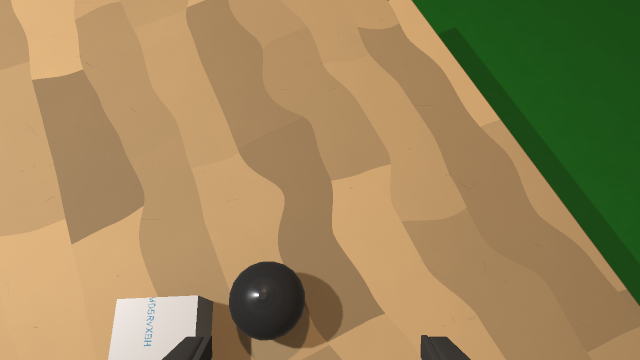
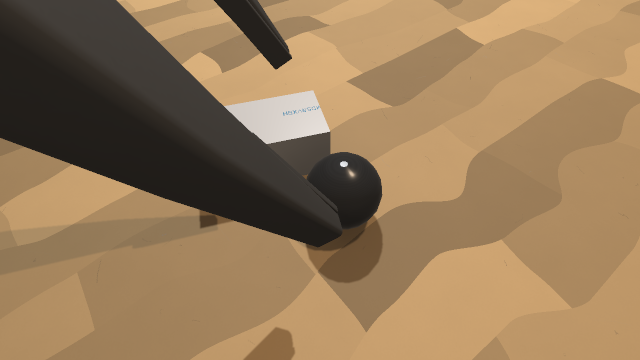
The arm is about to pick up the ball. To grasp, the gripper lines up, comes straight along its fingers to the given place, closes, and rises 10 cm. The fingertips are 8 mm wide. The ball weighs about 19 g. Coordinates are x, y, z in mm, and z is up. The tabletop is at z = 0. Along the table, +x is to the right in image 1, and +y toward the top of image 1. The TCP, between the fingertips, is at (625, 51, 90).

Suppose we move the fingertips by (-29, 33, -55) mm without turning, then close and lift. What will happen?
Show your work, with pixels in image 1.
Open fingertips: (188, 273) and (329, 273)
Their height above the table: 34 mm
Way in: clear.
The fingers overlap it by 7 mm from their tips.
They meet a corner or a slope.
That's too steep for friction to hold.
Answer: It slips out of the fingers as they lift.

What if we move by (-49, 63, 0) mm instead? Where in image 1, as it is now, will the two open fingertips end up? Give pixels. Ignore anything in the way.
(106, 173) and (282, 174)
